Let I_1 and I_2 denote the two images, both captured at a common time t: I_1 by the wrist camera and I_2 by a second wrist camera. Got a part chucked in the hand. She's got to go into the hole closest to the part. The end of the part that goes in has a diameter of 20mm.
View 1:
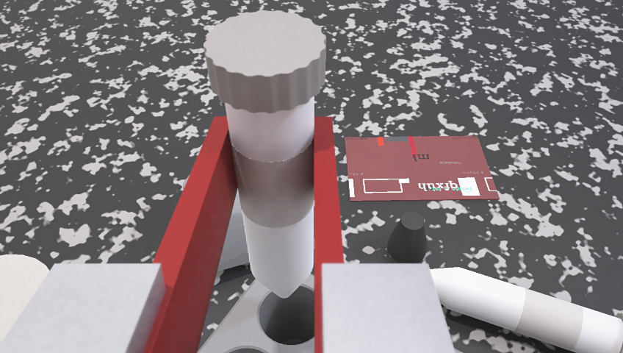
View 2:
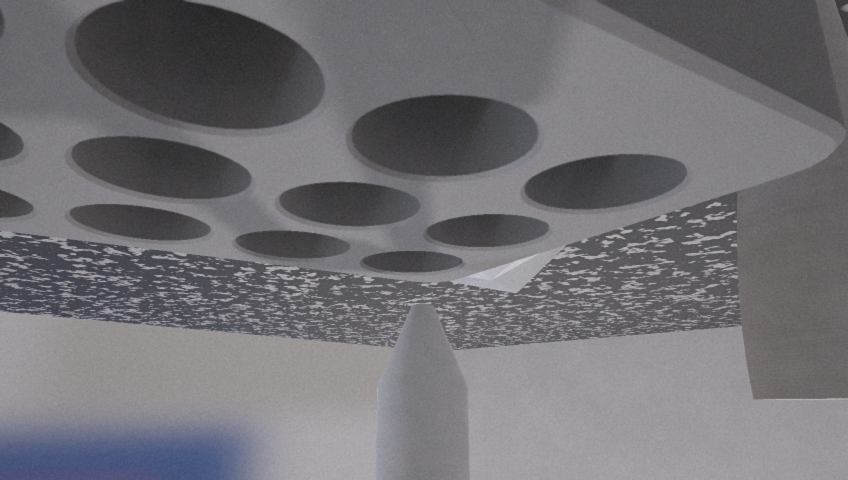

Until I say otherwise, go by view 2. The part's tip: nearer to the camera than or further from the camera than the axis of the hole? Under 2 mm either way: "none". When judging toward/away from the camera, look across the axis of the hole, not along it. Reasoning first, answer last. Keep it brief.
View 2: tip at (422, 305), hole at (412, 264)
View 1: tip at (284, 291), hole at (291, 312)
Let g be the gap along the axis, d the offset away from view 2's camera, and s the offset to the right in view 2
s ≈ 2.4 mm
In view 2 it looks 9.5 mm out along the axis: 0.97 g + 0.23 d = 9.5
In view 1 it looks 7.0 mm out along the axis: 0.48 g + 0.87 d + 0.08 s = 7.0
Solving: g = 9.1 mm, d = 2.8 mm
Answer: Further
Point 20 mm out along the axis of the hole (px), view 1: (289, 281)
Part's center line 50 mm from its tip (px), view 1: (276, 193)
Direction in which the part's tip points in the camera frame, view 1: [0.00, 0.70, 0.72]
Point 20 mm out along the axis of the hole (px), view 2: (411, 353)
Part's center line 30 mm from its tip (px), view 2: (422, 444)
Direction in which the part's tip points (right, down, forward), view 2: [0.00, -0.96, 0.29]
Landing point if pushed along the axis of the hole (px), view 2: (422, 267)
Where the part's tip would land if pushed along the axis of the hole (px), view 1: (285, 305)
